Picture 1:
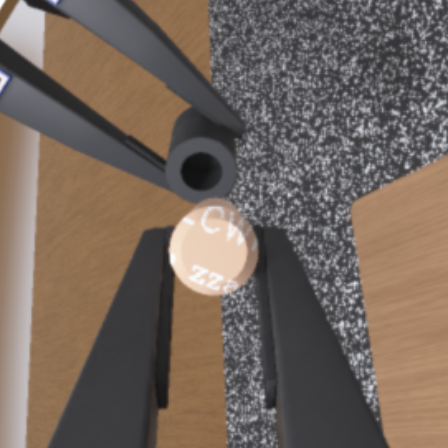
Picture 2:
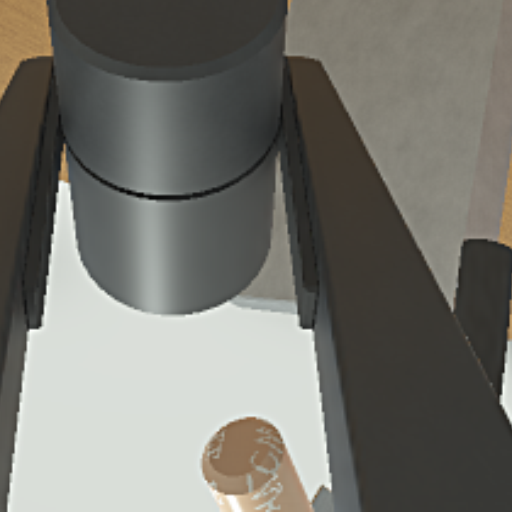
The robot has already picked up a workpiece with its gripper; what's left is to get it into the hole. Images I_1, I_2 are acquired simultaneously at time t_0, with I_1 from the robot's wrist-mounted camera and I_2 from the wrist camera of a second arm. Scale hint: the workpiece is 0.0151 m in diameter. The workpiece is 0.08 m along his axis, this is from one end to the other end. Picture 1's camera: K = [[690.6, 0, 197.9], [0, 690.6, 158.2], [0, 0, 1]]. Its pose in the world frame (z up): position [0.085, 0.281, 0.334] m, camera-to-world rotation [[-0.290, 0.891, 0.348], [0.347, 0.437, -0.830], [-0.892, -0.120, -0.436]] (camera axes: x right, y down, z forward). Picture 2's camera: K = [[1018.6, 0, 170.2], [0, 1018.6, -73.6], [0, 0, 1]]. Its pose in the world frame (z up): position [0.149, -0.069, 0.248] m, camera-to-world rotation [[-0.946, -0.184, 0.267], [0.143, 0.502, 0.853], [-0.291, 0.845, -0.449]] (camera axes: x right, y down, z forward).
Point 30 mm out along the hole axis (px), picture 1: (199, 205)
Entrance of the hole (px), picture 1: (201, 171)
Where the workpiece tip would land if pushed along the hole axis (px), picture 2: (248, 232)
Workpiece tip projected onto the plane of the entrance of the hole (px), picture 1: (215, 149)
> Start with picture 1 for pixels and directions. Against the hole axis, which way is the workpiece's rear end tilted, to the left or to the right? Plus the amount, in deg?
1 degree left
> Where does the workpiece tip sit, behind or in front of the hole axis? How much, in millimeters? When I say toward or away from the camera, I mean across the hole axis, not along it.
8.9 mm in front
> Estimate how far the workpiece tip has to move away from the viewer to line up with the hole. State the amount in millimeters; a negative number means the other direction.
8.9
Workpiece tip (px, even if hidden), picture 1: (215, 224)
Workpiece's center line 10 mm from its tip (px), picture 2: (256, 485)
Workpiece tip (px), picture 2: (238, 447)
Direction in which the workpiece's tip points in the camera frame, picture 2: [-0.33, -0.86, -0.38]
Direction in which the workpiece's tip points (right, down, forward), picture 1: [0.03, 0.04, 1.00]
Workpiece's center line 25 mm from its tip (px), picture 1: (214, 230)
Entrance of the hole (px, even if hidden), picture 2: (173, 228)
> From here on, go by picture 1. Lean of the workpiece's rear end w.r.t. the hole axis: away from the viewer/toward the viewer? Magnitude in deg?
23 degrees toward
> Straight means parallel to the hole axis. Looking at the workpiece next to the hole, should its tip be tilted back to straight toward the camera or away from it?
Its tip should be tilted back toward the camera.
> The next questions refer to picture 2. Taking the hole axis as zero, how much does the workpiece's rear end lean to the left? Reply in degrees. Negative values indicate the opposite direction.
-19
